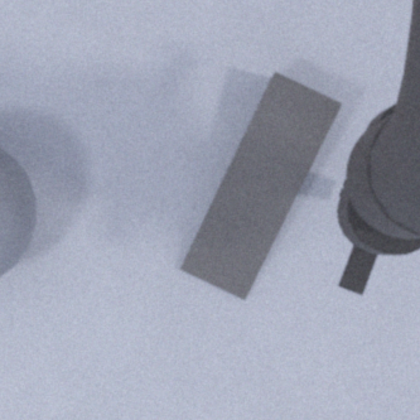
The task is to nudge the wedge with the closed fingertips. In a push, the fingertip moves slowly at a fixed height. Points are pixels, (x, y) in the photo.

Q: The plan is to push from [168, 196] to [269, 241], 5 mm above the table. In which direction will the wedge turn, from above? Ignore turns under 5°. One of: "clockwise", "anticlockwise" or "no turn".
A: anticlockwise
